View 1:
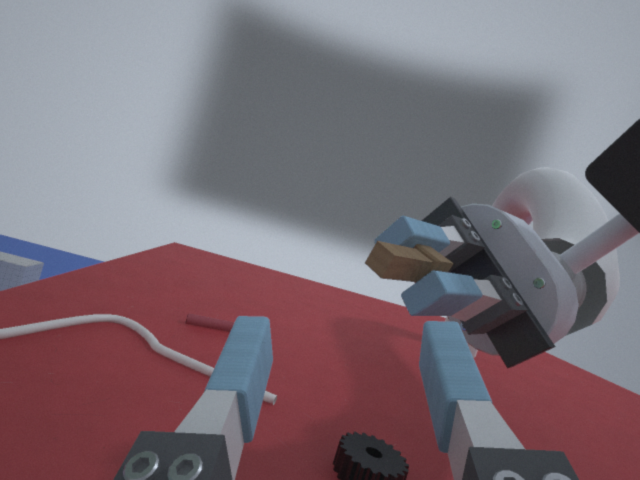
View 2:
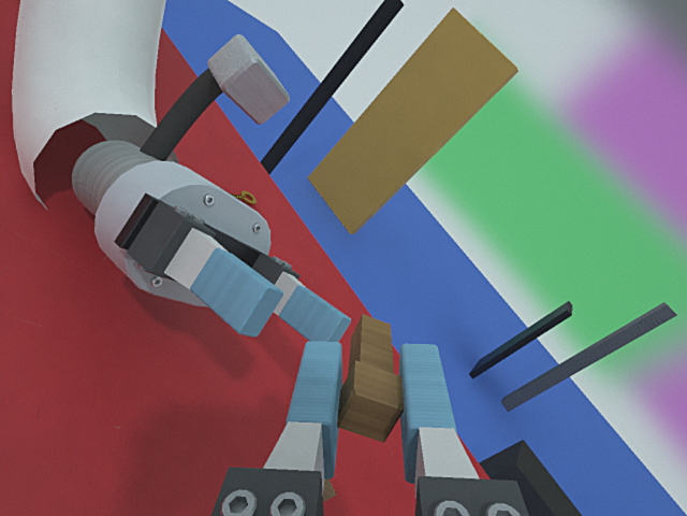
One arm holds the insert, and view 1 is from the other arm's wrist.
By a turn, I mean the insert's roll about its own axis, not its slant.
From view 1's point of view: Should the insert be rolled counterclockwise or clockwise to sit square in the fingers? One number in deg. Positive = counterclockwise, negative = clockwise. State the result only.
-21.9
